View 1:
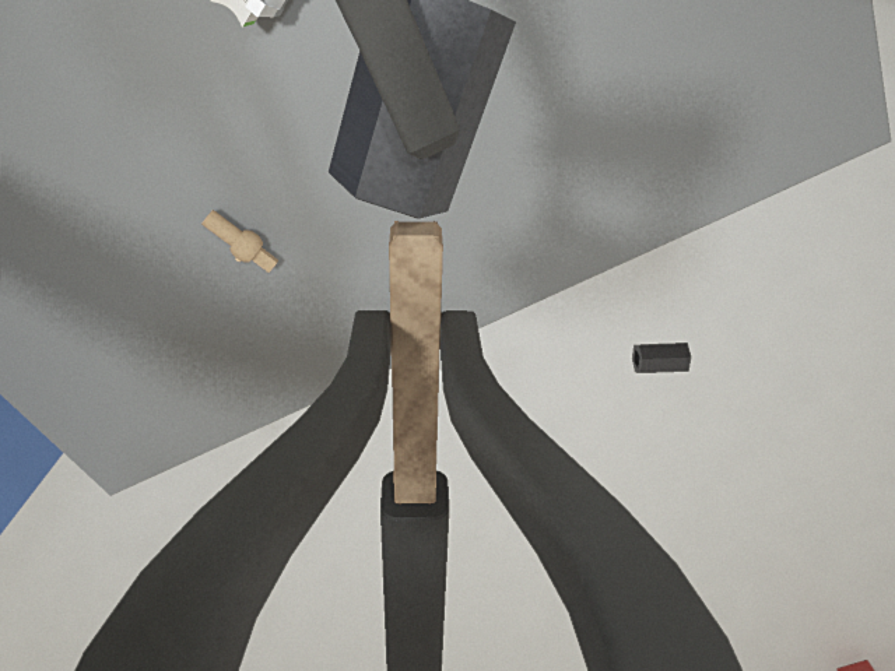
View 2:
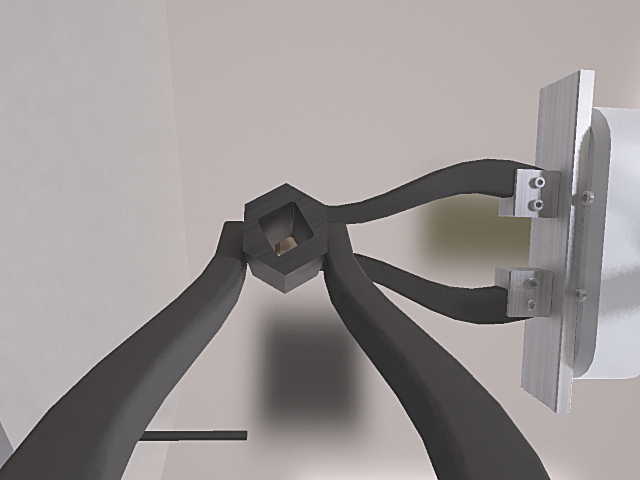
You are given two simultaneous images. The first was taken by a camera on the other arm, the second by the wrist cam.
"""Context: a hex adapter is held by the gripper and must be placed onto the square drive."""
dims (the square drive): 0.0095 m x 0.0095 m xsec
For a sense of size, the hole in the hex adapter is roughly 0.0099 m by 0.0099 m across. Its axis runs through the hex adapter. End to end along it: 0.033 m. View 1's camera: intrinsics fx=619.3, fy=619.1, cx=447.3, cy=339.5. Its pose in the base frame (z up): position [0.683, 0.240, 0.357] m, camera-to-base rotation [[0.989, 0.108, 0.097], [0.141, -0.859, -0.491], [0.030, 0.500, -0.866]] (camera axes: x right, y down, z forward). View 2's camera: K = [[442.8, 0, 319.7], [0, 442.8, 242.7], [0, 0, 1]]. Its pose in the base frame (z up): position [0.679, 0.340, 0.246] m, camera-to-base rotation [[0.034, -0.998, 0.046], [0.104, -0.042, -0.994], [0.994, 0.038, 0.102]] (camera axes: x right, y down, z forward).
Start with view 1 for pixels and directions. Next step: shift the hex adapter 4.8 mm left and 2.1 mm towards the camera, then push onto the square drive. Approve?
No. That move goes the wrong way. Swing the hex adapter's tail end 18 degrees left and 4 degrees towards the camera, pivoting on its leading end. Roll it 30 degrees clockwise, as seen from its tail end. Move the hex adapter 4.8 mm right and 2.1 mm towards the camera. Then push it straight on.

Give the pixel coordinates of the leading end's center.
[388, 193]

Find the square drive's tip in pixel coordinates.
[416, 228]

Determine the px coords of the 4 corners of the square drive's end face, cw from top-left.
[394, 219], [437, 220], [438, 237], [393, 236]

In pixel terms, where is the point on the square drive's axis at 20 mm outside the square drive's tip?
[416, 112]

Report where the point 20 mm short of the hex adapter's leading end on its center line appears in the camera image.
[424, 78]

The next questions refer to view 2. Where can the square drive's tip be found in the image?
[290, 240]

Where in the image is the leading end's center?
[285, 257]

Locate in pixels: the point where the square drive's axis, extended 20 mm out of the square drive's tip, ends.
[297, 245]

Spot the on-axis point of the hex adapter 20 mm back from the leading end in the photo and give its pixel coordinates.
[285, 241]

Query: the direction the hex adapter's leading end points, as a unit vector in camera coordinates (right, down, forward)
[-0.08, 0.24, 0.97]

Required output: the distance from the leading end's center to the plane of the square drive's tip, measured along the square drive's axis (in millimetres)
5.7

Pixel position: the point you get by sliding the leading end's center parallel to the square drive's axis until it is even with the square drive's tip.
[284, 255]

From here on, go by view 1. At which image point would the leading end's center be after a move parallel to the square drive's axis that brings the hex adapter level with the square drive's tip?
[389, 223]

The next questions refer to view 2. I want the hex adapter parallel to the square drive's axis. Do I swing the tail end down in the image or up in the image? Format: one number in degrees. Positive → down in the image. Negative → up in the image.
+18

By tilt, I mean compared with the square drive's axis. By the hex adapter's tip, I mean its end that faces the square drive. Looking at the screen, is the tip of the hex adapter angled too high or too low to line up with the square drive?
Too low
